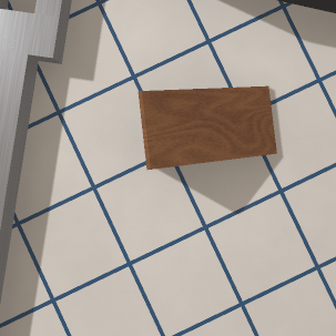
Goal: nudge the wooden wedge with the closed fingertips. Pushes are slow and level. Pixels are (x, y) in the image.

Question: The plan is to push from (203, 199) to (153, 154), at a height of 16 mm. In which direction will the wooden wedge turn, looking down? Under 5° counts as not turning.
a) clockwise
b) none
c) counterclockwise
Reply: a
